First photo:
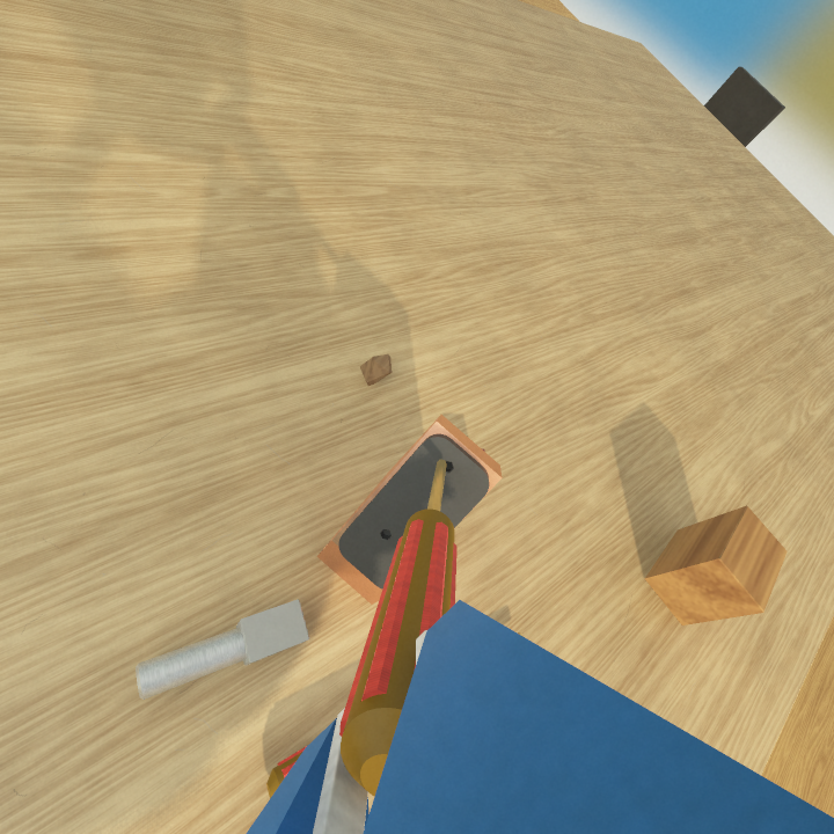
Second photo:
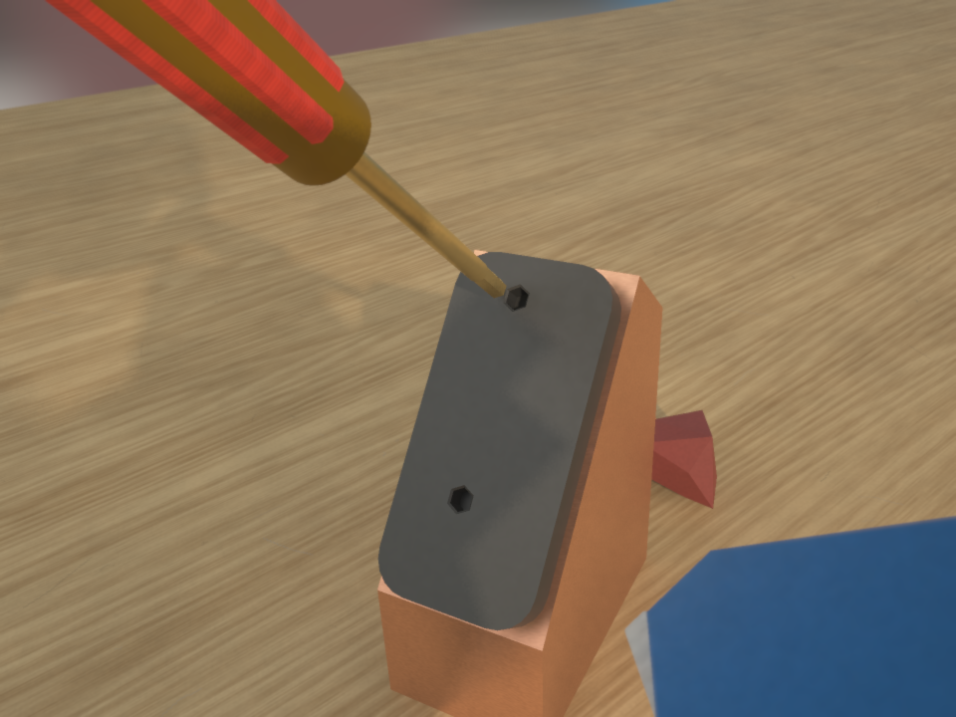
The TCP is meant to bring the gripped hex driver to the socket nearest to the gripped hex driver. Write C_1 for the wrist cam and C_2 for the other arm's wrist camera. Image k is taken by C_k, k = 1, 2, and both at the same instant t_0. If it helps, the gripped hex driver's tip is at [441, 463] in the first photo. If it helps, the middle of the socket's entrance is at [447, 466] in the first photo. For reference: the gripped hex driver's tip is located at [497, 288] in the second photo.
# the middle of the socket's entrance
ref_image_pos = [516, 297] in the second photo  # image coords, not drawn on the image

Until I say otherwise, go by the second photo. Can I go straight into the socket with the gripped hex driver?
Not yet. Swing the gripped hex driver's rear end 3° left, pivoting on its tip. Roll it 3° counterclockwise, as seen from its rear end. Move the gripped hex driver 2 mm right and 1 mm down in the image. Then push it straight in.
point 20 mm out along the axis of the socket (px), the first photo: [442, 482]
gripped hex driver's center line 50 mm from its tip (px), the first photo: [432, 517]
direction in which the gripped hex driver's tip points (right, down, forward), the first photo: [0.10, -0.18, 0.98]
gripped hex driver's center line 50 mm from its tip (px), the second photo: [361, 169]
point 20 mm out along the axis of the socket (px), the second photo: [470, 260]
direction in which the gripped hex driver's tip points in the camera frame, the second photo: [0.34, 0.21, 0.92]
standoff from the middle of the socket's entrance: 3 mm
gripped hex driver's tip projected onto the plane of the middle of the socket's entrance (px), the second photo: [503, 293]
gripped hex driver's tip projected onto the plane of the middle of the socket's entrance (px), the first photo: [442, 461]
